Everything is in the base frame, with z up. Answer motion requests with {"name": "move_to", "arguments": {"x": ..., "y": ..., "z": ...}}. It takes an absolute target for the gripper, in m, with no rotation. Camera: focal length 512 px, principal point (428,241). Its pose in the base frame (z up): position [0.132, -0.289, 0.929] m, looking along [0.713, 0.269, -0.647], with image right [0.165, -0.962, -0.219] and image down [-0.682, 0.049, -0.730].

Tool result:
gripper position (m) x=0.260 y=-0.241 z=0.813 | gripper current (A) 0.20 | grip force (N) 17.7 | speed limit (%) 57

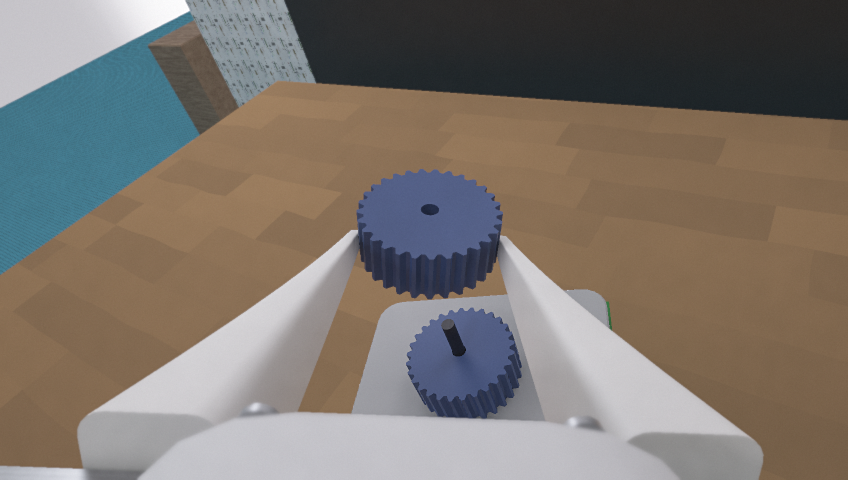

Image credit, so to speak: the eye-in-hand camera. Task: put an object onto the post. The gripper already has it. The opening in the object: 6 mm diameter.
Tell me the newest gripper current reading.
0.20 A
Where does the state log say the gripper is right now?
x=0.260 y=-0.241 z=0.813
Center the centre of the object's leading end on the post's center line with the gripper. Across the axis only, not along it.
{"name": "move_to", "arguments": {"x": 0.260, "y": -0.236, "z": 0.813}}
